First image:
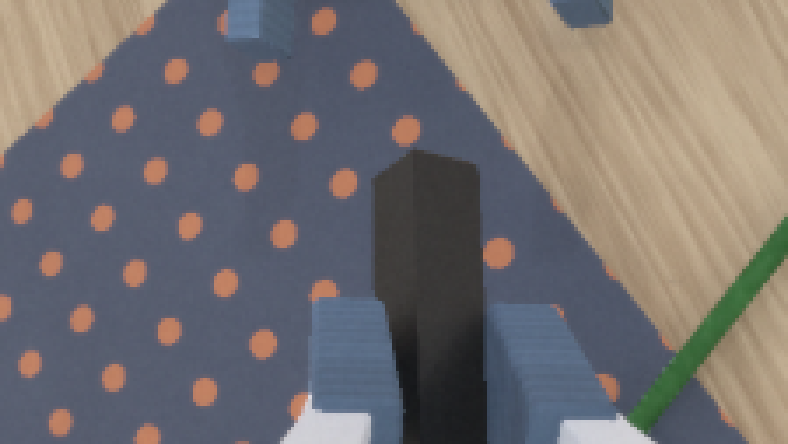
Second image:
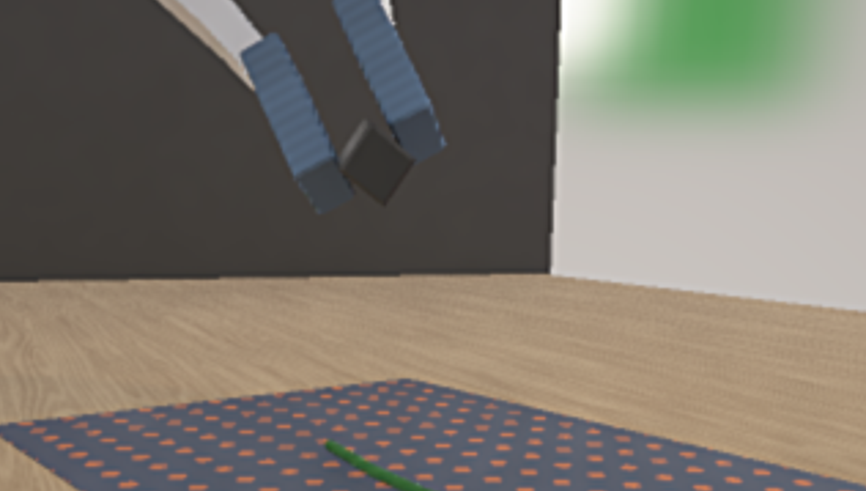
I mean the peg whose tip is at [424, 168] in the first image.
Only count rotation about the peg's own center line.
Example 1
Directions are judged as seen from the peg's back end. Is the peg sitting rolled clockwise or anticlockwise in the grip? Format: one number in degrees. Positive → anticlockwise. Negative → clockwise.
-26
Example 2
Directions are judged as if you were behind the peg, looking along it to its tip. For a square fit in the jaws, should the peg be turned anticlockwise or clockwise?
Anticlockwise
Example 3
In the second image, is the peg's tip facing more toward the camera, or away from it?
Toward
